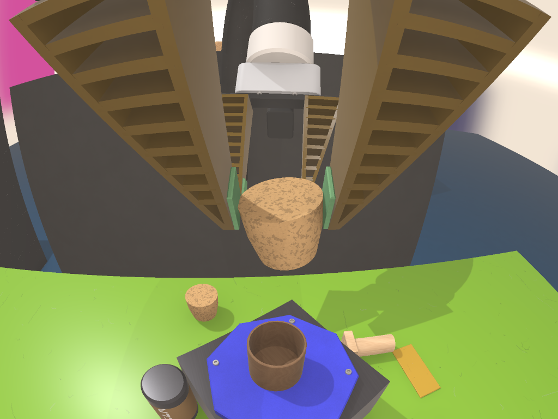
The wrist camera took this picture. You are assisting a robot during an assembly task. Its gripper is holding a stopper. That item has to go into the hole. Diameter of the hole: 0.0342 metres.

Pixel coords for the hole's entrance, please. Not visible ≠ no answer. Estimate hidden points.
(276, 342)
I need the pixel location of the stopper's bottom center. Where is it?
(287, 249)
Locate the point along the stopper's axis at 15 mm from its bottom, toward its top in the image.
(283, 223)
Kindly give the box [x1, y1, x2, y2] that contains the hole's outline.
[249, 321, 304, 365]
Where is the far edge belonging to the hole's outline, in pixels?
(278, 321)
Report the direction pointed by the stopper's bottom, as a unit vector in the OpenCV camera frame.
[0.13, 0.83, 0.54]
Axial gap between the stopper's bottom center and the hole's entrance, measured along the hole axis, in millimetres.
70.6 mm
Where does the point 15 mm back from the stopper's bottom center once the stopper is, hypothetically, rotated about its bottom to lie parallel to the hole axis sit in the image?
(289, 222)
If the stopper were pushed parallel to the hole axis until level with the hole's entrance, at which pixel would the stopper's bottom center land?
(282, 340)
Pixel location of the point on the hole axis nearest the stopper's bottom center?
(280, 252)
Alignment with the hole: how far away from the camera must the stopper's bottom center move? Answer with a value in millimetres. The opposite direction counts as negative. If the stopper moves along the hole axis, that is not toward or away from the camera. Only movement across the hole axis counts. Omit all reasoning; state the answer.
-2.0
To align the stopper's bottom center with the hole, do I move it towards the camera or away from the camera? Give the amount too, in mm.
2.0 mm towards
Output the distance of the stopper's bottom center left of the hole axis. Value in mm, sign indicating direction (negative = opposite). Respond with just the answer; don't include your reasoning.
-3.5
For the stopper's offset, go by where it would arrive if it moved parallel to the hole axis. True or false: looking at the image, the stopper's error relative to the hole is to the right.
True
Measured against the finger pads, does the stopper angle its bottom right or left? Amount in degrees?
7° right
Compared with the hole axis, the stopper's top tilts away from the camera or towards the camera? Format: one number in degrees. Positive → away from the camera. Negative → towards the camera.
-5
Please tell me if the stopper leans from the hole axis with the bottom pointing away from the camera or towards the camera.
away
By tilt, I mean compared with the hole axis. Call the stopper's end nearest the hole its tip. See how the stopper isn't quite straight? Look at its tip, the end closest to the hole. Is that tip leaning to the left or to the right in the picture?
Right
